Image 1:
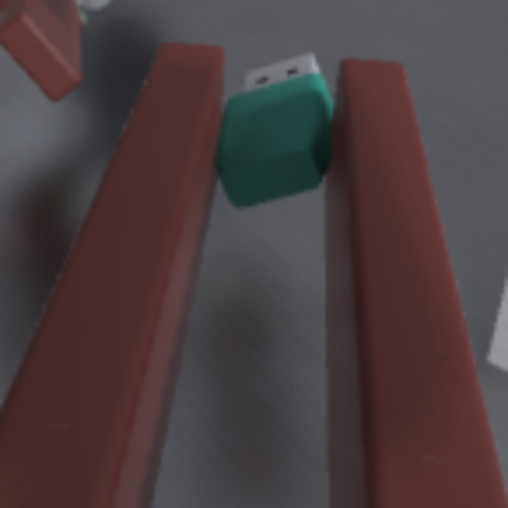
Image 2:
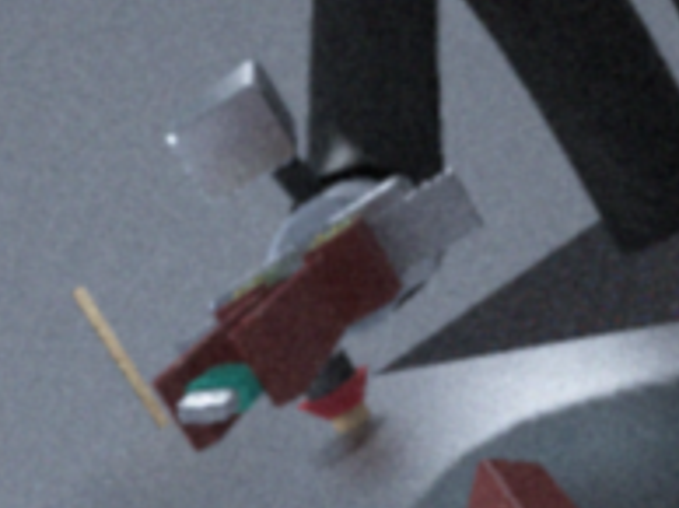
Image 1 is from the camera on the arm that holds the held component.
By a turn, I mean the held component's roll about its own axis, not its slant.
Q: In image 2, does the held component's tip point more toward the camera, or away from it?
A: Toward
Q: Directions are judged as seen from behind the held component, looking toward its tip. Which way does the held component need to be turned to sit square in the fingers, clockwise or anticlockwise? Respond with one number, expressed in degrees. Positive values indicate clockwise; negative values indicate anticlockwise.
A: 24.3
